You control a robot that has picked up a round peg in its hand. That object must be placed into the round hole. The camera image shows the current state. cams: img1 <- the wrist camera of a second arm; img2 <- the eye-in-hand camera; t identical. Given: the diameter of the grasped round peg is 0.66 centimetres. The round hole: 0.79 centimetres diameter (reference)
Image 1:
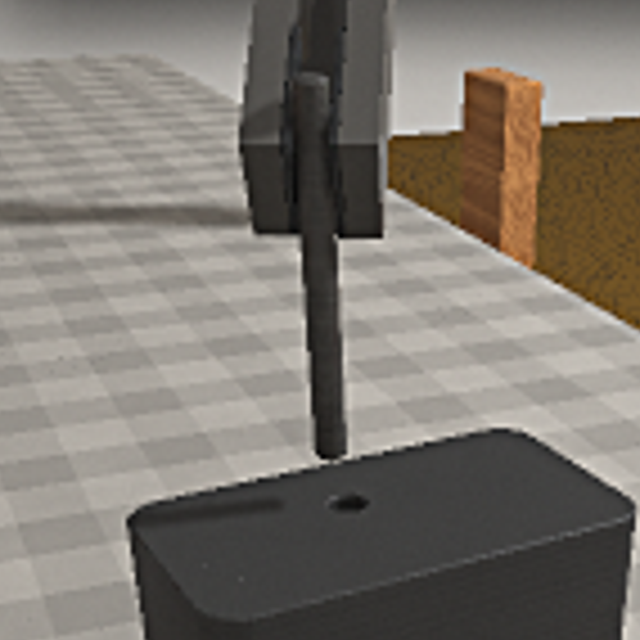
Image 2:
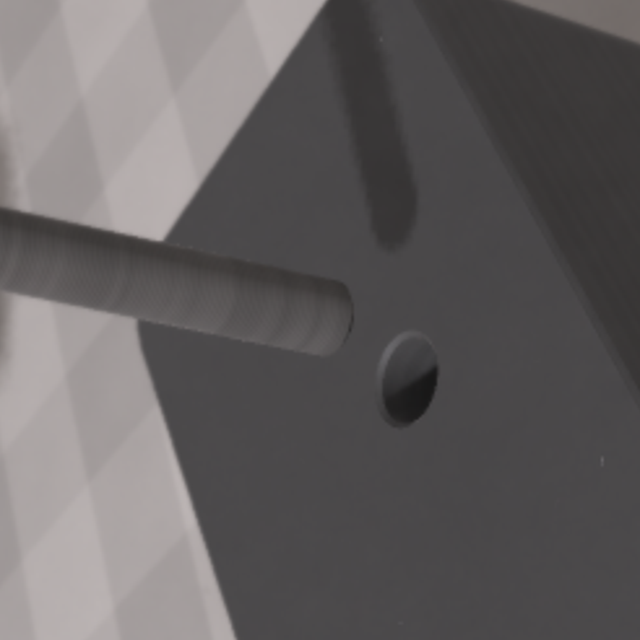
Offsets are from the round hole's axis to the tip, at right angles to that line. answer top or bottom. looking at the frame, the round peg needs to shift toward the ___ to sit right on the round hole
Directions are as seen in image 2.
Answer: bottom
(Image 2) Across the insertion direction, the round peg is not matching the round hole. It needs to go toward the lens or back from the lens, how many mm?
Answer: Back from the lens, 1.1 mm.
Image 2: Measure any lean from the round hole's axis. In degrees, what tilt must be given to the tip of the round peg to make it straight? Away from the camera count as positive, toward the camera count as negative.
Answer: +2.8°
